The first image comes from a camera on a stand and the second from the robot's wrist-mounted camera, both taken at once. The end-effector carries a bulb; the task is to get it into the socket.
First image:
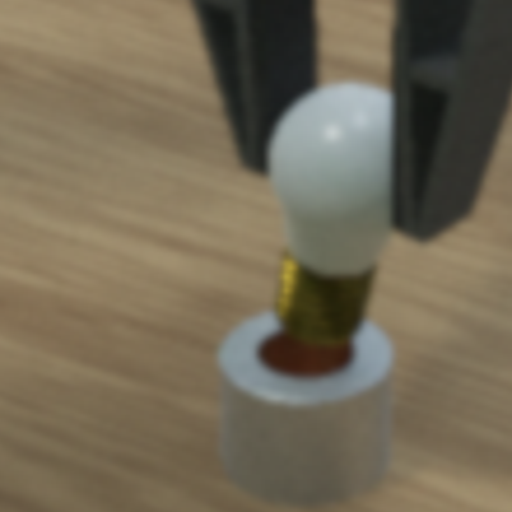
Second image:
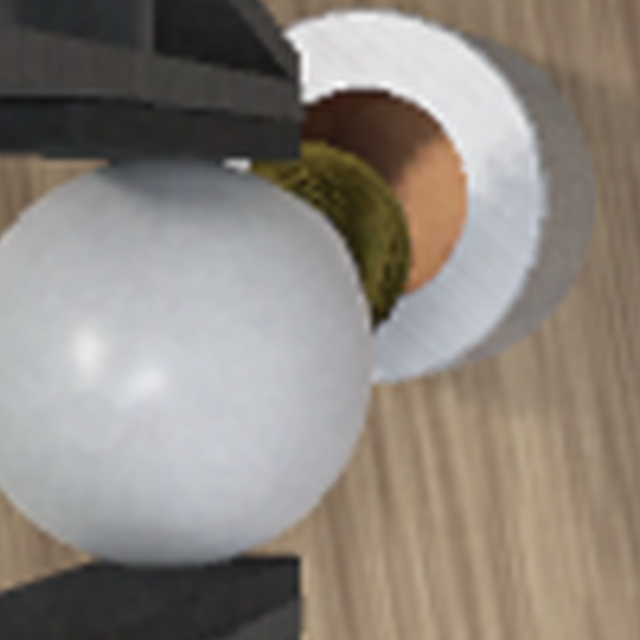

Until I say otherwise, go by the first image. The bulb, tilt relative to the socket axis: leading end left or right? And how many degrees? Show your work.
Leading end at [318, 317]
30 mm back along its center line: [351, 157]
If it were straight, that would be at [319, 138]
The difference has a component of 32.6 px right
At about 7.08 px/mm, that's 32.6 / 7.08 = 4.6 mm
Its tail end leans asin(4.6 / 30) = 9° that way, so its leading end points left
Answer: 9 deg left

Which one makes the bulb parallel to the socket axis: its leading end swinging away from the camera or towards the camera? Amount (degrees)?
9 deg towards

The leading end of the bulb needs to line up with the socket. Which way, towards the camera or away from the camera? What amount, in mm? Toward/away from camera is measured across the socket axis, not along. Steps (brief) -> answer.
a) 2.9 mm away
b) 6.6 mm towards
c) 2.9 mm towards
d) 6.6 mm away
The first image: leading end at [318, 317], socket at [306, 351]
The second image: leading end at [315, 244], socket at [360, 196]
Let g be the gap along the axis, d the offset away from the first image's camera, and s the offset to the right in the first image
s ≈ 1.8 mm
In the first image it looks 5.1 mm out along the axis: 0.84 g + 0.54 d = 5.1
In the second image it looks 2.9 mm out along the axis: 0.26 g - 0.7 d - 0.66 s = 2.9
Solving: g = 7.9 mm, d = -2.9 mm
Answer: a
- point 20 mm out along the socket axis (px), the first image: [306, 237]
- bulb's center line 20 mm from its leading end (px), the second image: [219, 321]
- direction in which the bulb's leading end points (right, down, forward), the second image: [0.20, -0.21, 0.96]
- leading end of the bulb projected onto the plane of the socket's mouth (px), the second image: [348, 243]
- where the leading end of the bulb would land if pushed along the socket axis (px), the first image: [318, 361]

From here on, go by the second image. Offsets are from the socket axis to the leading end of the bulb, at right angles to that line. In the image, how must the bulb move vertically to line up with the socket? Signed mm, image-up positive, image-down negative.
+3.2 mm

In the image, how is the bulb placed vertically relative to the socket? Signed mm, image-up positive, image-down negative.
-3.2 mm

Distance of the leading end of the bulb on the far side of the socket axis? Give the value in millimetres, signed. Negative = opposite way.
0.9
